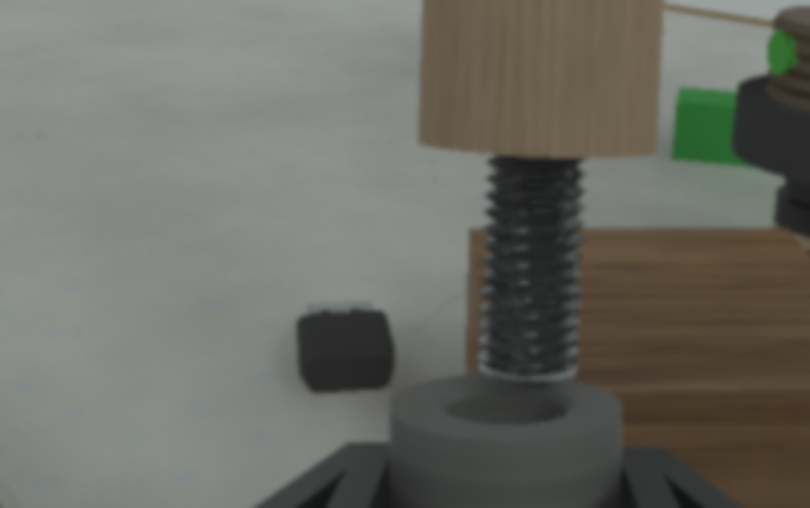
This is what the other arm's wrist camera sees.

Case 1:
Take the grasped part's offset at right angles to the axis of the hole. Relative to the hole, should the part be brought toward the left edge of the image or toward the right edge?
It should be brought toward the left edge.
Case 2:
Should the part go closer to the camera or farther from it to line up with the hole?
Closer
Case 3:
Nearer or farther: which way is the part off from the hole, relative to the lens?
Farther
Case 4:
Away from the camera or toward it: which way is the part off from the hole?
away
